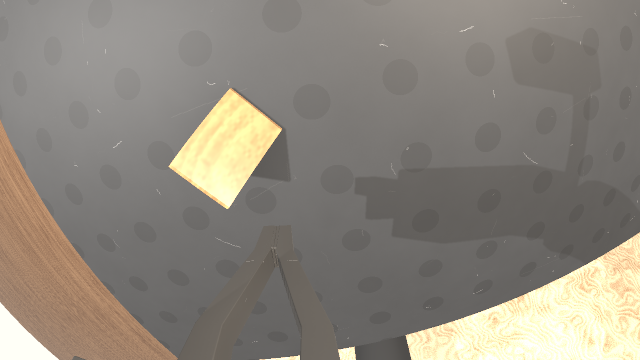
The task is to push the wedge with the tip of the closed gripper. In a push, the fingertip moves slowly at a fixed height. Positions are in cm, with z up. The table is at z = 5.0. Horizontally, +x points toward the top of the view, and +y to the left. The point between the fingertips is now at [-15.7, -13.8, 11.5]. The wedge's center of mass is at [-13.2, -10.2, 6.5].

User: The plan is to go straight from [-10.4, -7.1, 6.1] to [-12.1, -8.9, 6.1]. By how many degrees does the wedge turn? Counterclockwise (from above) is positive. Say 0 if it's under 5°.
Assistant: 0
